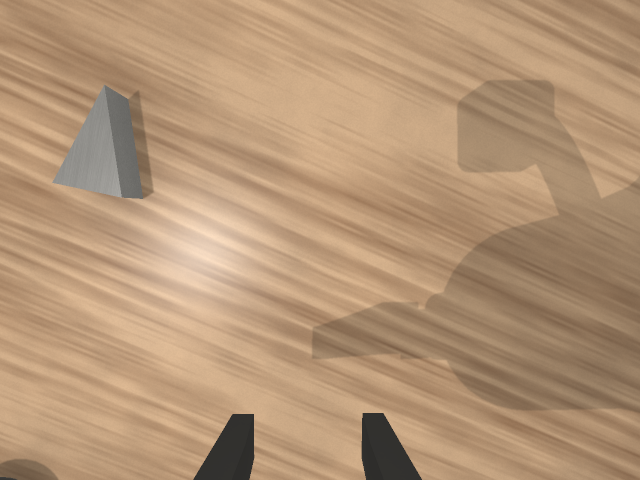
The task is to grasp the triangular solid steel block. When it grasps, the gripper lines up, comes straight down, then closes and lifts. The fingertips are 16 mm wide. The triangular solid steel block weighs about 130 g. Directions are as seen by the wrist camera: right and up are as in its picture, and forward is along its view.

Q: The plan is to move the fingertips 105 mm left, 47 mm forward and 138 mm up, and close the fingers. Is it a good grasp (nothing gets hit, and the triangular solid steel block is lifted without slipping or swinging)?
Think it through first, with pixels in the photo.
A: Open fingertips: [50, 90] and [129, 92]
Their height above the table: 13 mm
Way in: clear.
The fingers overlap it by 9 mm from their tips.
Width at the pads: 5 mm
Once gripped, the pads press on it about 20° from head-on.
Weight: about 130 g
Center of mass: [106, 158], 28 mm horizontally from the middle of where it's gripped
The pads can hold that.
Answer: Yes

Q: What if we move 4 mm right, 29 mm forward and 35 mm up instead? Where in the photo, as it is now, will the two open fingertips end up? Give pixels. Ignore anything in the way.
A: [275, 315] and [362, 315]

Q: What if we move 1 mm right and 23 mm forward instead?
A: [267, 405] and [358, 405]

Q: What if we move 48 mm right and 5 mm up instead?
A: [395, 421] and [501, 420]
